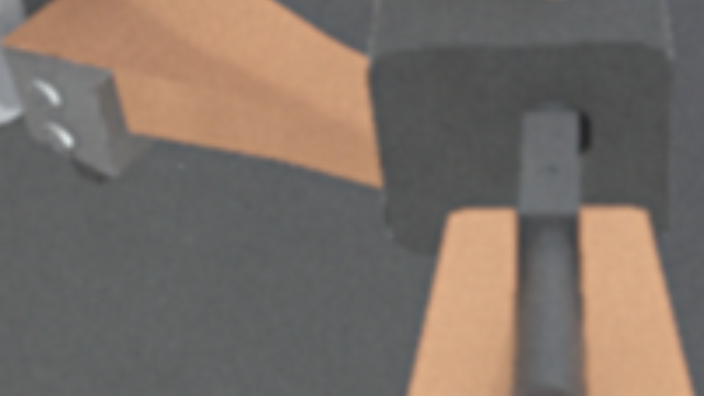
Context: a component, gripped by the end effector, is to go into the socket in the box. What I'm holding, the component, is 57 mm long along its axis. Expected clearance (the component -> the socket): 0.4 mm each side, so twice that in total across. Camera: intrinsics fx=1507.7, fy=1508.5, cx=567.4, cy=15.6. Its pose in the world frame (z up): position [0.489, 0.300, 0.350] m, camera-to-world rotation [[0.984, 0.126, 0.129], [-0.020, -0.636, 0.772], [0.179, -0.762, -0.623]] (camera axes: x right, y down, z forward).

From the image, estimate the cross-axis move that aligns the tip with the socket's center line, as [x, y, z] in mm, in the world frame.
[2.0, 0.0, -3.3]
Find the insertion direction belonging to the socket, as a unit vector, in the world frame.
[0.00, 1.00, 0.00]
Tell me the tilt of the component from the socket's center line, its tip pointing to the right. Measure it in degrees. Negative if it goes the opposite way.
0.6
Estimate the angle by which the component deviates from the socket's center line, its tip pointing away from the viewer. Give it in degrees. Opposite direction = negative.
21.0
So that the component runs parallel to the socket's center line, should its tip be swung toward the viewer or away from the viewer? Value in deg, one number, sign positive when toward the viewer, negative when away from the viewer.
21.0
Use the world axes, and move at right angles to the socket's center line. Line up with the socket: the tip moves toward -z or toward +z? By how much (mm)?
-z, 3.3 mm
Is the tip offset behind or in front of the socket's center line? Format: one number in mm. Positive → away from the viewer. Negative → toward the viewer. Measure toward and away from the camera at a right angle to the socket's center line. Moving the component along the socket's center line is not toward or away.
-3.6
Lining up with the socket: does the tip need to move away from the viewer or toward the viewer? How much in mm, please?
away, 3.6 mm
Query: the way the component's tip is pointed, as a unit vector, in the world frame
[0.08, 0.93, -0.35]
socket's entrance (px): (564, 134)
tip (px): (552, 128)
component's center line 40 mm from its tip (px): (549, 321)
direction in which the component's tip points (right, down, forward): [0.00, -0.31, 0.95]
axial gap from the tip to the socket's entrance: 2.8 mm
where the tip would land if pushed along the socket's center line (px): (552, 110)
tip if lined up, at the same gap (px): (565, 152)
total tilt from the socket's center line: 21.1°
